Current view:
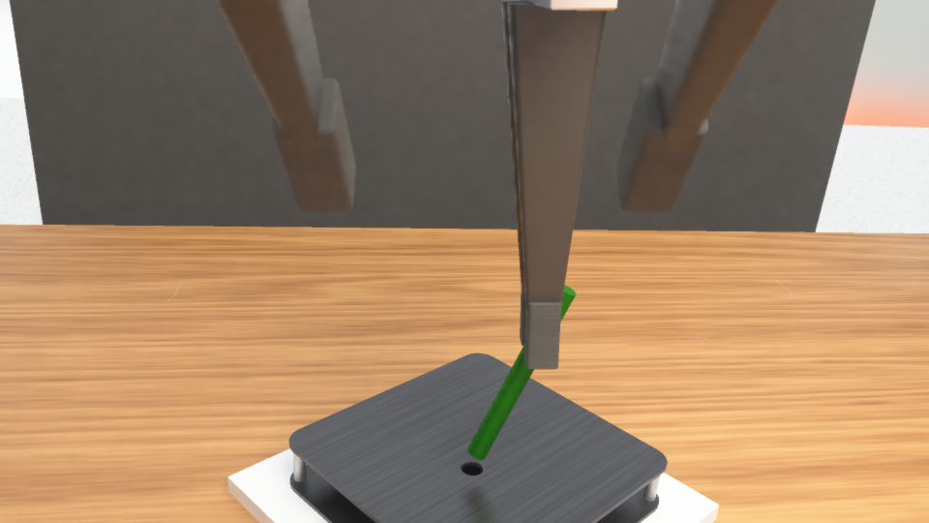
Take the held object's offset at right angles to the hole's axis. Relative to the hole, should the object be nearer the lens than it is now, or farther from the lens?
Farther
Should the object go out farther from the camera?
Yes
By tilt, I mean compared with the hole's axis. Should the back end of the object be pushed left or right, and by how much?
Left, 20°
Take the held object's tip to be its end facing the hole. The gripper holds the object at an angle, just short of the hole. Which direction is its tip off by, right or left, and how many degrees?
Left, 20 degrees
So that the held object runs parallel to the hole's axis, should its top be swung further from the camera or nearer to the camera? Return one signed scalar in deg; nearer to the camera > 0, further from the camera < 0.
3
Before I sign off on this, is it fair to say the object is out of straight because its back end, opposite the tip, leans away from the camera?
Yes
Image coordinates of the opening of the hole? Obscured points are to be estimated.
(472,468)
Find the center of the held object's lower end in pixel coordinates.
(476,453)
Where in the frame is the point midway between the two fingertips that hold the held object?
(538,352)
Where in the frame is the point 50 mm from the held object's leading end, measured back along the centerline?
(536,344)
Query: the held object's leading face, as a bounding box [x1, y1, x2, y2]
[467, 446, 485, 459]
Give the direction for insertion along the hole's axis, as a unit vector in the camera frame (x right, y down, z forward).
[-0.07, 0.91, 0.40]
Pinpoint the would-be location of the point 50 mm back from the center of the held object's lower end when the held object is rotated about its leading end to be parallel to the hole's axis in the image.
(487,335)
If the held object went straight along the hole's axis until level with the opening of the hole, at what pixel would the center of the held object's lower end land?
(474,474)
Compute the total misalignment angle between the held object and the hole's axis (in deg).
21°
